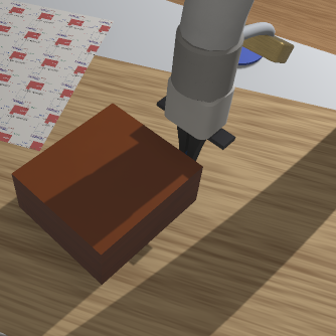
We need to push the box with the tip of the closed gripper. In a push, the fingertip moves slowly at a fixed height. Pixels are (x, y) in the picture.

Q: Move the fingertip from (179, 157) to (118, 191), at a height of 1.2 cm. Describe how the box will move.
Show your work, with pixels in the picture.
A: In the picture, it goes mostly left.
The center of mass is at (107, 187). Projected to the push's height, it's at (107, 197).
The push's line passes through the center of mass.
Pushing left, through the center of mass, slides it with almost no turn.
Answer: It slides along with almost no turn.
